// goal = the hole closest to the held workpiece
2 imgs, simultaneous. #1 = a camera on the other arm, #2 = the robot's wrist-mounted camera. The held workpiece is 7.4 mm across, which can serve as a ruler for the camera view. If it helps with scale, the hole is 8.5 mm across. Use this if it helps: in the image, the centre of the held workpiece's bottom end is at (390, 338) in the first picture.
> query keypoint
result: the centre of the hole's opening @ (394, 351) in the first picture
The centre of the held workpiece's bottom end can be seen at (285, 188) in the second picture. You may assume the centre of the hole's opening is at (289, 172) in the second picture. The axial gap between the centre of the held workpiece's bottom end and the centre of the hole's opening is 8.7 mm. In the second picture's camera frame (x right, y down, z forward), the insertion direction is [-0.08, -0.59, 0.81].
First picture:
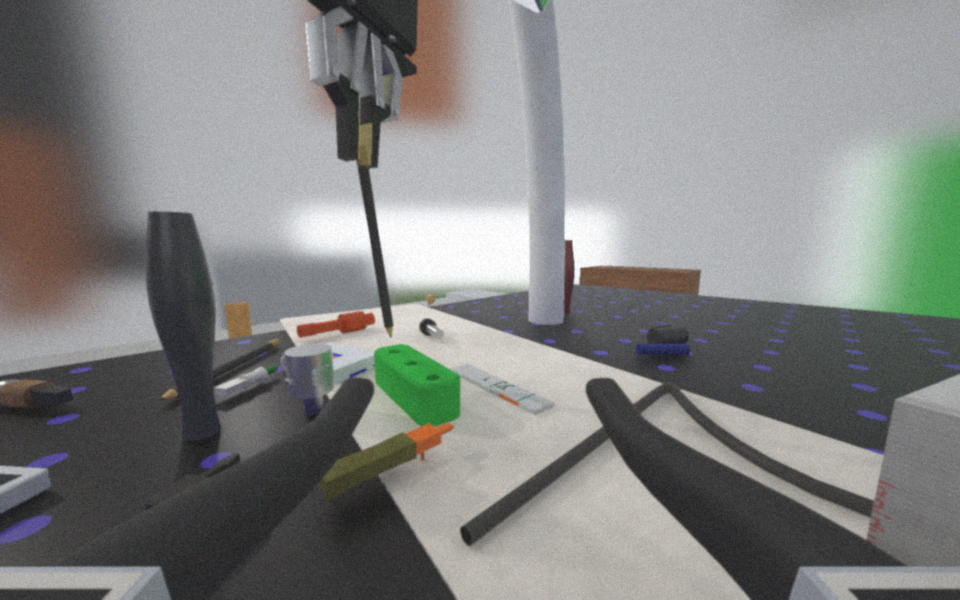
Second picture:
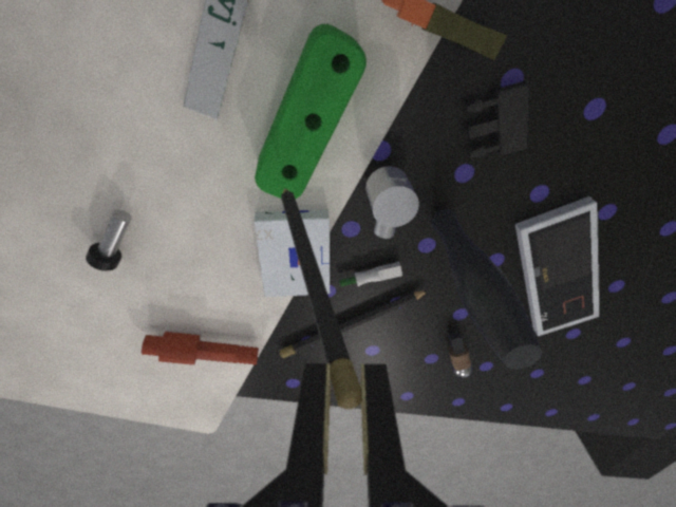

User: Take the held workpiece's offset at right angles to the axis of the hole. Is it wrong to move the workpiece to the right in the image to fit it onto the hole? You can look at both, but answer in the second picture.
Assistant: No
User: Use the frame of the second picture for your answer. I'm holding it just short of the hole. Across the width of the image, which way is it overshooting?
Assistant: To the left.
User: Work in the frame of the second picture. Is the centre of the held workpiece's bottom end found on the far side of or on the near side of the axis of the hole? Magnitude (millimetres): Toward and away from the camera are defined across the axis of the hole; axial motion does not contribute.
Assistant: 5 mm to the far side
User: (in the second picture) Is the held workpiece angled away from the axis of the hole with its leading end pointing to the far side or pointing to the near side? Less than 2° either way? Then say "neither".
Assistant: neither
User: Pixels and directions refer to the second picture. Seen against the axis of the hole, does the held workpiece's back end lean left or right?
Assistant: Right
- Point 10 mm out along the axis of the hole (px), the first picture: (393, 338)
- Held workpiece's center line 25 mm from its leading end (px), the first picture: (385, 305)
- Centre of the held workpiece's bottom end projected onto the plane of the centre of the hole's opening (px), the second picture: (285, 181)
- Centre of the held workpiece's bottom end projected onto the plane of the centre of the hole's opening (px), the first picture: (391, 349)
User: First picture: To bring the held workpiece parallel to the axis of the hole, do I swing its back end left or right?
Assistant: Right
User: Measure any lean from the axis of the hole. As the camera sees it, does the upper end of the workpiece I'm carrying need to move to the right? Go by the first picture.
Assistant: Yes
